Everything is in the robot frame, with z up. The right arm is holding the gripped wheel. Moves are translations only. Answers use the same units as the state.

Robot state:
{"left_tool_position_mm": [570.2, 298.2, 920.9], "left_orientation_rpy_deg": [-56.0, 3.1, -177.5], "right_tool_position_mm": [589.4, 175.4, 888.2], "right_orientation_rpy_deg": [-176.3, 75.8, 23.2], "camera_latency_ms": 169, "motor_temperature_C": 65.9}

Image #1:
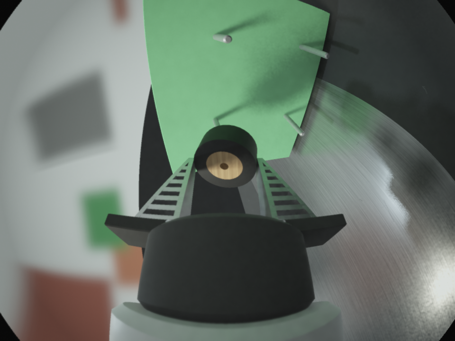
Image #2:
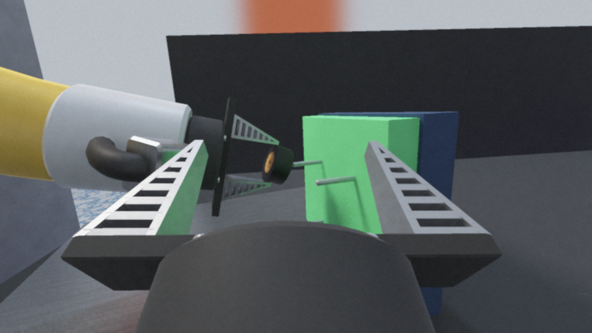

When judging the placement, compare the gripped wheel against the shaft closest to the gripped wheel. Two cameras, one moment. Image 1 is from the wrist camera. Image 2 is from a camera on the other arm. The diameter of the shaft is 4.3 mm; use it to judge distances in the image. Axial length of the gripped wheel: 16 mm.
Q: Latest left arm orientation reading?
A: [-56.0, 3.1, -177.5]
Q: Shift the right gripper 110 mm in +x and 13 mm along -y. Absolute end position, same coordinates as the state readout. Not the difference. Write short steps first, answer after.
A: Now at [589.4, 175.4, 888.2]
Move by [110.0, -13.0, 0.0]
x: 589.4 + 110.0 = 699.4
y: 175.4 - 13.0 = 162.4
z: 888.2 + 0.0 = 888.2
Answer: [699.4, 162.4, 888.2]
